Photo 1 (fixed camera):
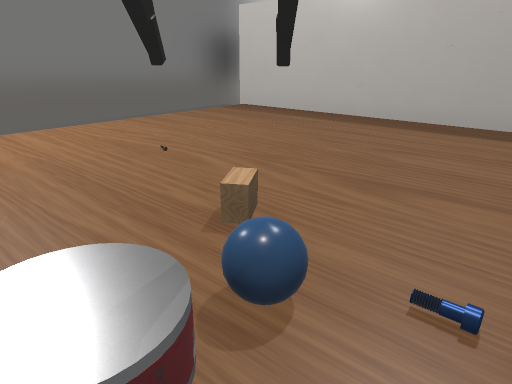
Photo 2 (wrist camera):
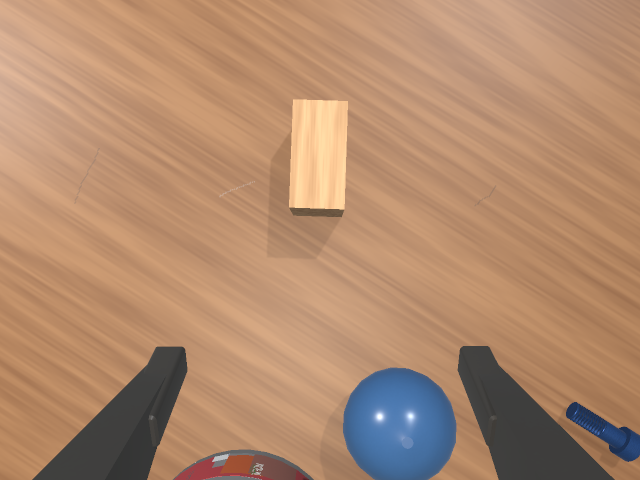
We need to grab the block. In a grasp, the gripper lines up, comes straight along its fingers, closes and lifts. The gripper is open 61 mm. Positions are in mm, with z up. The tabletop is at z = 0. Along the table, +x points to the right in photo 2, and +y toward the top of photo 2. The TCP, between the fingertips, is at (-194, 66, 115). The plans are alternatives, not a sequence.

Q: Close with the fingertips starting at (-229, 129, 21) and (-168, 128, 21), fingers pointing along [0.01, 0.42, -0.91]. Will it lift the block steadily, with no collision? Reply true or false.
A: true

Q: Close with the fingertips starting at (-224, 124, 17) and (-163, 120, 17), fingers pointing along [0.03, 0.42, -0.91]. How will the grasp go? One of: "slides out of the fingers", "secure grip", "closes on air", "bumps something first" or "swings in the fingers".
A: secure grip
